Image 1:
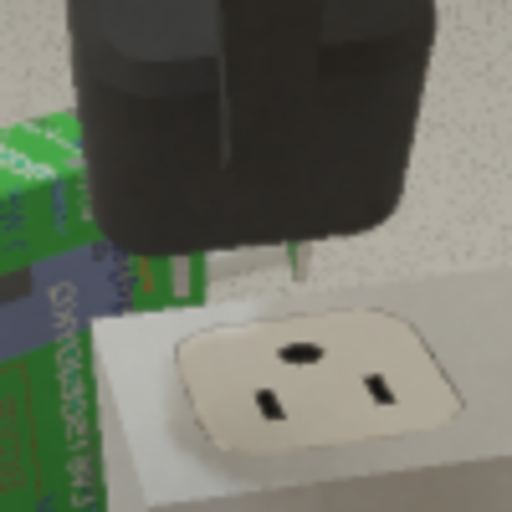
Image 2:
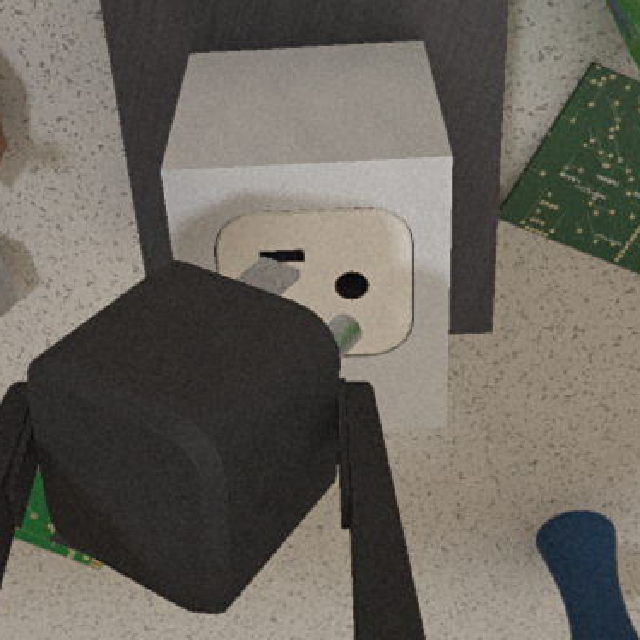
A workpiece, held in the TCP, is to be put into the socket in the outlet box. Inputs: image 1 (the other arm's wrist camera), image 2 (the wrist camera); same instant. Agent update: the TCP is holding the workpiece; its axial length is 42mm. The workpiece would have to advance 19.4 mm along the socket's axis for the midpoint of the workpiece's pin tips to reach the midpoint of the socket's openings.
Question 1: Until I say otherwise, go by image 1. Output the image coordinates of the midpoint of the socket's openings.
(313, 376)
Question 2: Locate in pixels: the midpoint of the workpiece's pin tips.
(229, 227)
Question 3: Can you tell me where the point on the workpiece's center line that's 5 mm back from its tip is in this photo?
(231, 199)
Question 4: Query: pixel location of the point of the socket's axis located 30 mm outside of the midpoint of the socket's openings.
(309, 122)
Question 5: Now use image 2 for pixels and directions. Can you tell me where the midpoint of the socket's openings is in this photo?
(315, 287)
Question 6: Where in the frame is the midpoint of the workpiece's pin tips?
(313, 313)
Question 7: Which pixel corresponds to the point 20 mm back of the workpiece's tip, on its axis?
(231, 390)
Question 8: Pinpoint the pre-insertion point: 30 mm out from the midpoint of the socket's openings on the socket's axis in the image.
(317, 411)
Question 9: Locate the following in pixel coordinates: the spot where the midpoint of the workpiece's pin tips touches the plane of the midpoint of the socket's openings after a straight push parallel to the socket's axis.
(312, 240)
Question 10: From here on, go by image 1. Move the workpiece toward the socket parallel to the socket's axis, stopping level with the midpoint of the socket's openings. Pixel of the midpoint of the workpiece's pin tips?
(236, 386)
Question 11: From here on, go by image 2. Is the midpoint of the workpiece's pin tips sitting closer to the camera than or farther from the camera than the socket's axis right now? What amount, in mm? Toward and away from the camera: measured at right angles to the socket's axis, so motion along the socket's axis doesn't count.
9.0 mm closer
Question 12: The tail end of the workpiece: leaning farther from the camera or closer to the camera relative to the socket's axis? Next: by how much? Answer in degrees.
1 degree closer
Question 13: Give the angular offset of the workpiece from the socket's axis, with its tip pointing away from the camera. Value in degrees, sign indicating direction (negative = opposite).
1
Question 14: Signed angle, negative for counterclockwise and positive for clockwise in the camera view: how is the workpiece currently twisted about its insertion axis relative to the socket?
3°
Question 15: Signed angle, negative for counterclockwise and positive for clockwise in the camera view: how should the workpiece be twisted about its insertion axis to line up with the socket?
-3°
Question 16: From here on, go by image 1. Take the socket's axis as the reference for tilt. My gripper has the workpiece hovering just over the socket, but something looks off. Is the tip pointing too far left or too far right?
Too far left.
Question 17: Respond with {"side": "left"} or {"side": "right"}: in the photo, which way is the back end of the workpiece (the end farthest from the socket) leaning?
{"side": "right"}
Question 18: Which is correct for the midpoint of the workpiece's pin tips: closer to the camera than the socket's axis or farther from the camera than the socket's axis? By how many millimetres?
1.9 mm closer
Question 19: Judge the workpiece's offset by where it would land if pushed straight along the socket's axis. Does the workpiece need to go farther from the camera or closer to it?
Farther from the camera, by 1.9 mm.
